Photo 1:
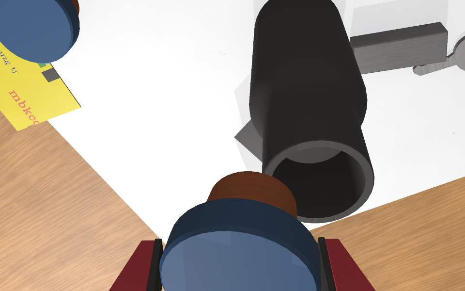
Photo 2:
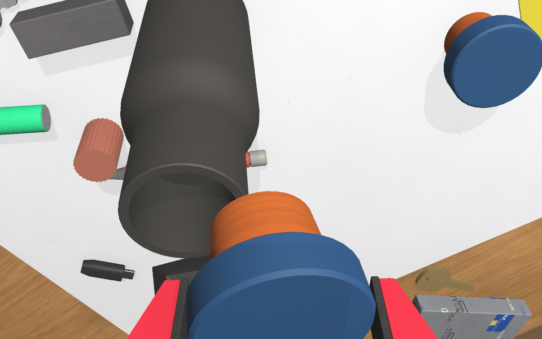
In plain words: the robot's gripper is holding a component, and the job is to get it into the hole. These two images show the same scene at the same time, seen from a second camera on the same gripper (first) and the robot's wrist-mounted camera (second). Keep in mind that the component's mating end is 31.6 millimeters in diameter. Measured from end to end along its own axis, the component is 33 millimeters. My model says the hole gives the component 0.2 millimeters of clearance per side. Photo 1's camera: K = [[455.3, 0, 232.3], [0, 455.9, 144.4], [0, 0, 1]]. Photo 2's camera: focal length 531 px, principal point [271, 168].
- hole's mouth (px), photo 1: [317, 184]
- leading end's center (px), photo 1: [252, 206]
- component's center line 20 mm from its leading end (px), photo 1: [243, 251]
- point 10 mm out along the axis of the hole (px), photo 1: [320, 205]
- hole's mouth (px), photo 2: [184, 215]
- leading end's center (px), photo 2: [262, 229]
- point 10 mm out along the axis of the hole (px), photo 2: [183, 240]
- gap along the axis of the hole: 9.8 mm
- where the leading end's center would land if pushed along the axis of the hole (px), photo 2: [259, 205]
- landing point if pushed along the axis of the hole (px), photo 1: [253, 186]

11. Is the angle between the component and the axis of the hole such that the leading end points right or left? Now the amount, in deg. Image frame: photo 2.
5° left

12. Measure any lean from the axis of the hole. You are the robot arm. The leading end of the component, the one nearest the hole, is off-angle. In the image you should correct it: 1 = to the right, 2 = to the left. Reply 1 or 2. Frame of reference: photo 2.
1

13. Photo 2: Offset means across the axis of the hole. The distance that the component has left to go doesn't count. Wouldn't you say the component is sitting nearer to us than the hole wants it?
Yes

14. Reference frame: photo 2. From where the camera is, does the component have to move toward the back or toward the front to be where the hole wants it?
back

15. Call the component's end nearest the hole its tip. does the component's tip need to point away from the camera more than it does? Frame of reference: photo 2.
yes
